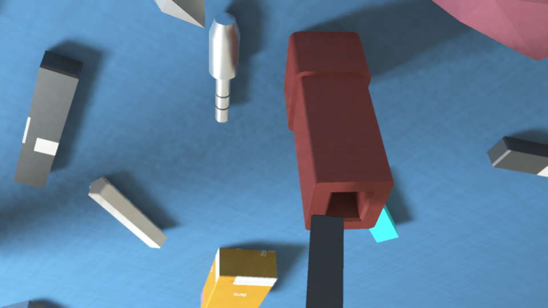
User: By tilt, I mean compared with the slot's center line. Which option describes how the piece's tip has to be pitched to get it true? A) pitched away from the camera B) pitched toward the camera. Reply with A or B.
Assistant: B
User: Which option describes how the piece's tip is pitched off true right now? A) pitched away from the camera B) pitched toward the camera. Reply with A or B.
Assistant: A
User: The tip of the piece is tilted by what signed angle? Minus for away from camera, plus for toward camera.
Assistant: -3°
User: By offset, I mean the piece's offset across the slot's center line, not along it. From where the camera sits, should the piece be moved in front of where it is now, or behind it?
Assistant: behind
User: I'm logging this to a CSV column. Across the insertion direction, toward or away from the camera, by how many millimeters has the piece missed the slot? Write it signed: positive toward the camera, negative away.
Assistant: 4.3
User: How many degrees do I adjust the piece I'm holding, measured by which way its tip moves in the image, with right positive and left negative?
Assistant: -9°
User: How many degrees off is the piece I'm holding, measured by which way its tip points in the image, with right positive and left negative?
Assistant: 9°
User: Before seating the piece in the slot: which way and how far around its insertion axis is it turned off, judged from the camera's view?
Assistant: counterclockwise 5°
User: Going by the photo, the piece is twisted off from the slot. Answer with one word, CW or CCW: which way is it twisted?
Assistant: CCW
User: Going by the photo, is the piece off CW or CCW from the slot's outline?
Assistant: It's off 5° CCW.
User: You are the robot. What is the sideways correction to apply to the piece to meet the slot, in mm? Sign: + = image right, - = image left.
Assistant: +7.8 mm
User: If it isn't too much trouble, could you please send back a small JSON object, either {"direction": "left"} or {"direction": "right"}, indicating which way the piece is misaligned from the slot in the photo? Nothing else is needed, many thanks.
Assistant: {"direction": "left"}
